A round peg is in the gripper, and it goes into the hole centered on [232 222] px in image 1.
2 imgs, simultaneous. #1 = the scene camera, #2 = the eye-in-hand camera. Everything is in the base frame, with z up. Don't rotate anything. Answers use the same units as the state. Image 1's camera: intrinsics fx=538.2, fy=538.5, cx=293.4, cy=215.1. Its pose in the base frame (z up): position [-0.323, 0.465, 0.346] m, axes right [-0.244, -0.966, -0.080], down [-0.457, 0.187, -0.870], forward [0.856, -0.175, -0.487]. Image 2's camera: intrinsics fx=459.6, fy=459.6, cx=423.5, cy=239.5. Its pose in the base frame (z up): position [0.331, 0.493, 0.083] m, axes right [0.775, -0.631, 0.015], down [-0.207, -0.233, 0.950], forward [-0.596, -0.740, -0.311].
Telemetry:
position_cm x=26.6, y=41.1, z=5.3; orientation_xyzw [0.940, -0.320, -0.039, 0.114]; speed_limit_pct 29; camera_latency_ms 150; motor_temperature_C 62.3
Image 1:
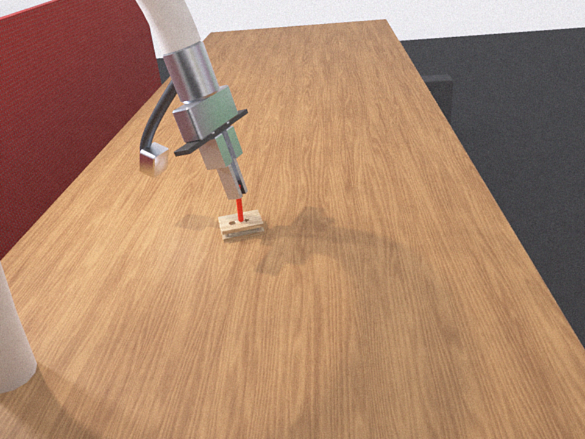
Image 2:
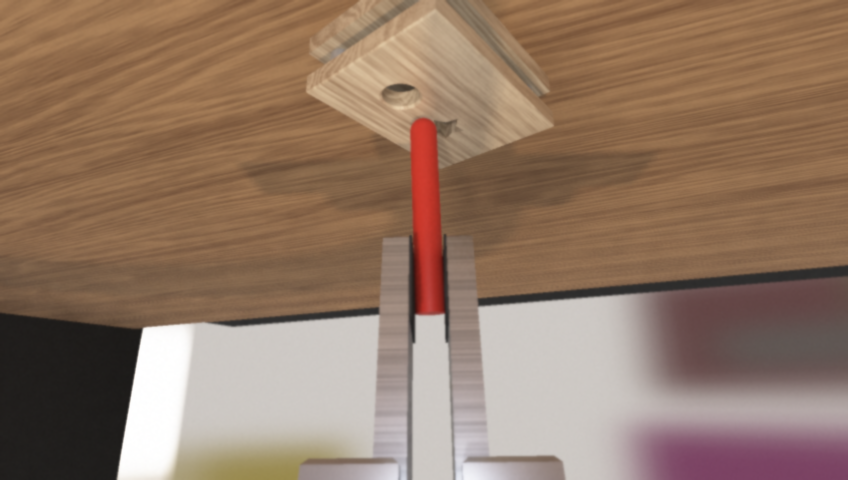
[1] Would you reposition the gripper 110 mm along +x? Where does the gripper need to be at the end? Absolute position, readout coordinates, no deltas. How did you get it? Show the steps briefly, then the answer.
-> Now at x=26.6, y=41.1, z=5.3
Move by x=11.0, y=0.0, z=0.0
x: 26.6 + 11.0 = 37.6
y: 41.1 + 0.0 = 41.1
z: 5.3 + 0.0 = 5.3
So: x=37.6, y=41.1, z=5.3
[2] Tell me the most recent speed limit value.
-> 29%
